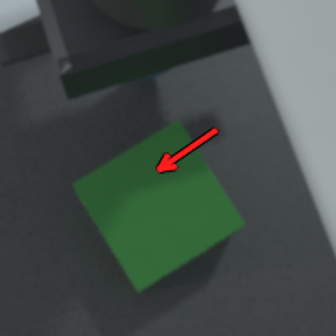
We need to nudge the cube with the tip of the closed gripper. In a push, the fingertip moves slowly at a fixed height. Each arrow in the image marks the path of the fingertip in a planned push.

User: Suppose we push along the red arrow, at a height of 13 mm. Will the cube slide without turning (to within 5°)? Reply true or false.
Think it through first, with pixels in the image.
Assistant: The push goes from (215, 130) to (160, 168).
In the image, it goes mostly left.
The center of mass is at (157, 211).
The push's line passes above the center of mass.
Pushing left, above the center of mass, turns it counterclockwise.
Answer: false
